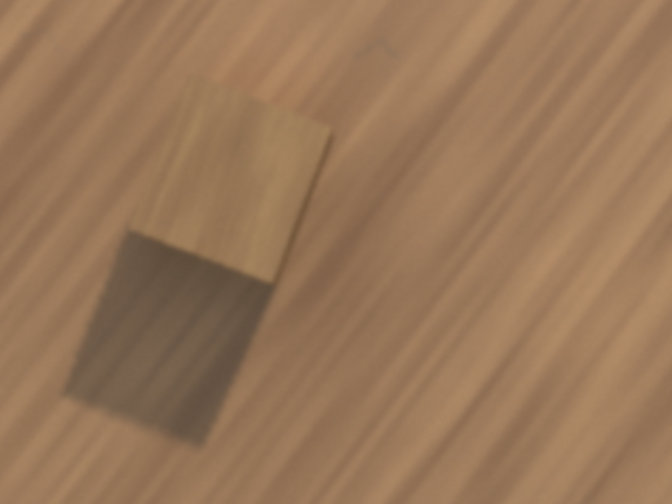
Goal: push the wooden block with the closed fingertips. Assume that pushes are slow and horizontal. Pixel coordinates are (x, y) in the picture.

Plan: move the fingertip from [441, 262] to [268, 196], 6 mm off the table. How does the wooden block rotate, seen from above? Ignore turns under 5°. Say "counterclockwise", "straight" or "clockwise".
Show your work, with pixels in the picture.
In the picture, it goes mostly left.
The center of mass is at [233, 182].
The push's line passes through the center of mass.
Pushing left, through the center of mass, slides it with almost no turn.
Answer: straight
